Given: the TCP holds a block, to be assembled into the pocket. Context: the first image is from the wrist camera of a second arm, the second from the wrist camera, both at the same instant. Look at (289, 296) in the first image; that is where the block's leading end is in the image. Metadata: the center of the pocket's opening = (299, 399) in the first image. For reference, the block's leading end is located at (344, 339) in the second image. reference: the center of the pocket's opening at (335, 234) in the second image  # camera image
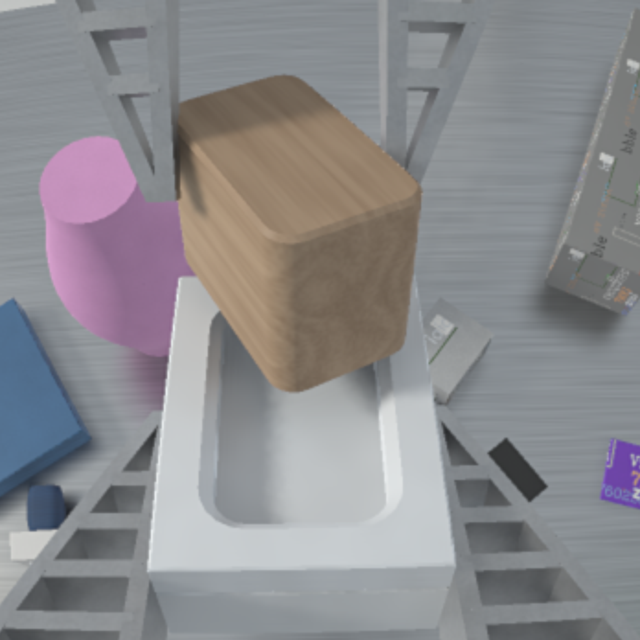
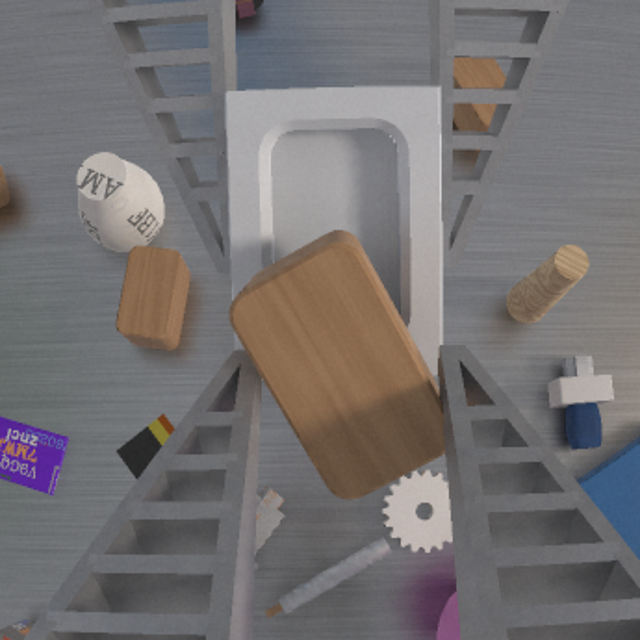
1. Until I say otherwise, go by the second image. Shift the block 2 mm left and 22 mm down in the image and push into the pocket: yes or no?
No. That move goes the wrong way. Roll the block 27.6° clockwise, as seen from its rear end. Move the block 2 mm left and 22 mm up in the image. Then slide it straight in.
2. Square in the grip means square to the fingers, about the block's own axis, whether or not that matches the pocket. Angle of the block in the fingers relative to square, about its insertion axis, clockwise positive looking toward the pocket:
-27.6°
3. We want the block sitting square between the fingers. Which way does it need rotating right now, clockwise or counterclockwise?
It needs rotating clockwise, by 27.6°.
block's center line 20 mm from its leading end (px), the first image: (287, 207)
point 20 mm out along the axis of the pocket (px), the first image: (297, 312)
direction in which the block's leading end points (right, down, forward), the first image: [0.00, 0.60, 0.80]
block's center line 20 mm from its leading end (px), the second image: (344, 361)
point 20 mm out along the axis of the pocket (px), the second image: (334, 242)
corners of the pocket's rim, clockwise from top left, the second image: (267, 130), (399, 127), (401, 337), (274, 340)
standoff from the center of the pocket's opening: 2 mm
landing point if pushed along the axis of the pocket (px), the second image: (344, 337)
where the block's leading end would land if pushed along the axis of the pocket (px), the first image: (290, 306)
